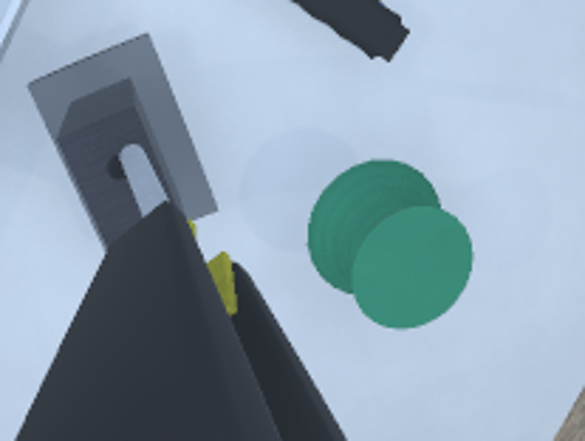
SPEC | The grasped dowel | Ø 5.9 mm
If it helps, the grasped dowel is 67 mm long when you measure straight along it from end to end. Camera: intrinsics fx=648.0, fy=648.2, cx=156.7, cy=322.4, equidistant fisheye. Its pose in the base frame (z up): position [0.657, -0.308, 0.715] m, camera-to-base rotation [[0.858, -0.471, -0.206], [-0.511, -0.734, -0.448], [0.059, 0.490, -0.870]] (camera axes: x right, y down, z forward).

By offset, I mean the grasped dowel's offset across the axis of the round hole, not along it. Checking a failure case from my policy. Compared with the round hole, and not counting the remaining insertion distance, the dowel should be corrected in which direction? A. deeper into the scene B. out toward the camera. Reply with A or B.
A
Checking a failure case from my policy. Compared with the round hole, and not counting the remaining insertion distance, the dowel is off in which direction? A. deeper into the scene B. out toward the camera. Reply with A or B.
B
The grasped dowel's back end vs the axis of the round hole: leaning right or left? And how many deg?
Right, 8.3 degrees
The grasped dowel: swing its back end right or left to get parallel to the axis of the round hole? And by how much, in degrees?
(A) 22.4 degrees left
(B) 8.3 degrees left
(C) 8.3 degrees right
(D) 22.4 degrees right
B
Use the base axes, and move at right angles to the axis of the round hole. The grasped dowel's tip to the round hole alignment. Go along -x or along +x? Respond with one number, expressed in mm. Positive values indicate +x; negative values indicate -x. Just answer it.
-4.2
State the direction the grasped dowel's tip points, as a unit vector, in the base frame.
[-0.05, 0.21, -0.98]
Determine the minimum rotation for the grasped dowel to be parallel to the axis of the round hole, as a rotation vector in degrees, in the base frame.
[-12, -3, 0]
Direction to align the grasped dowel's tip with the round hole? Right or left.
Left
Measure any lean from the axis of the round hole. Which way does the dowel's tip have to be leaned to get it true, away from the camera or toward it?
Away
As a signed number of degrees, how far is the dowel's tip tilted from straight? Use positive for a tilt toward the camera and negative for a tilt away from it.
+9.2°
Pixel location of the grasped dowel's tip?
[132, 155]
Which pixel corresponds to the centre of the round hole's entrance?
[119, 167]
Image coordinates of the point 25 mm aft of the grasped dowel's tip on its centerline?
[153, 203]
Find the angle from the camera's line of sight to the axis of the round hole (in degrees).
15.6 degrees
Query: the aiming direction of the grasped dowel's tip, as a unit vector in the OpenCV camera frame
[-0.21, -0.61, 0.77]
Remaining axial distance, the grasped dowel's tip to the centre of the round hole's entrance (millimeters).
Unclear from this far: roughly 0 to 14 mm. A closer look would settle it.
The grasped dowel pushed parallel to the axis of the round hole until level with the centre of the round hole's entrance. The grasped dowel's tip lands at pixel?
[132, 155]
